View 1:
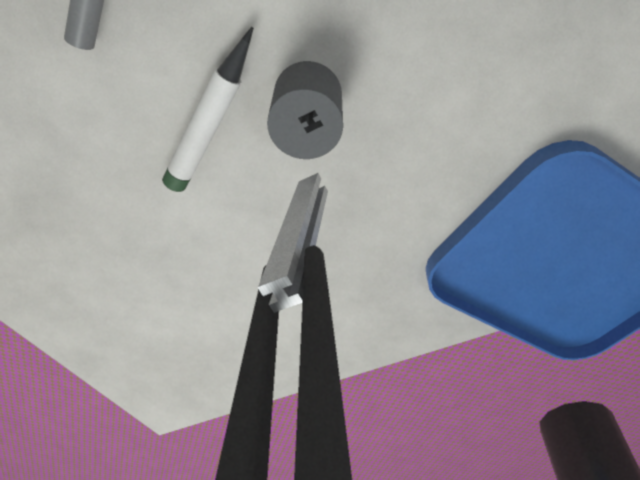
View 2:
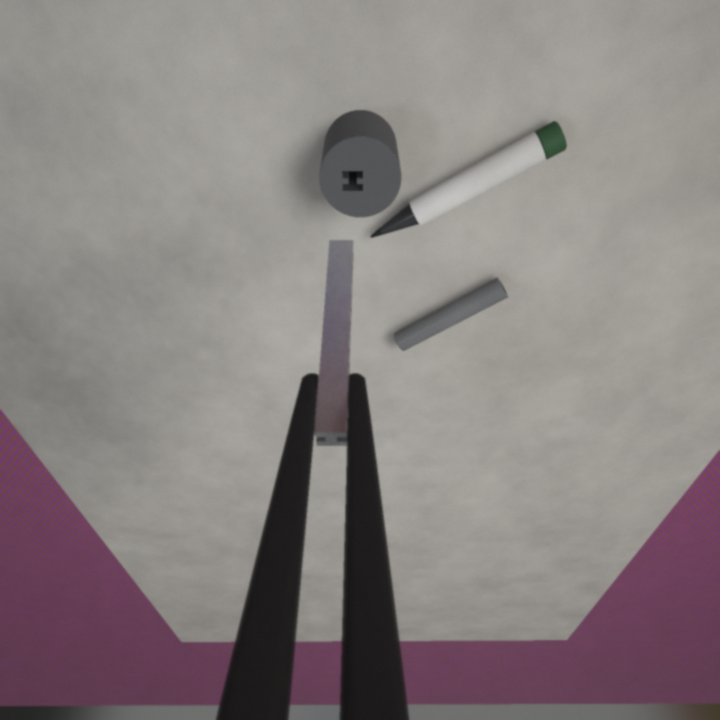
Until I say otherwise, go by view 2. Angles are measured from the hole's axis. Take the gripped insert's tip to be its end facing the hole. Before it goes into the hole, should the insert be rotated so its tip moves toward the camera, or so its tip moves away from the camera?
It should be rotated so its tip moves away from the camera.
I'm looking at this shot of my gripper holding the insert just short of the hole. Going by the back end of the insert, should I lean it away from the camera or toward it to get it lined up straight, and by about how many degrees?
Toward the camera, 12°
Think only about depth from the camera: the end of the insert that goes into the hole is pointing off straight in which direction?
Toward the camera
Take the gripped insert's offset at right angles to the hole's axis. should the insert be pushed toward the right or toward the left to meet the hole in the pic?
toward the right
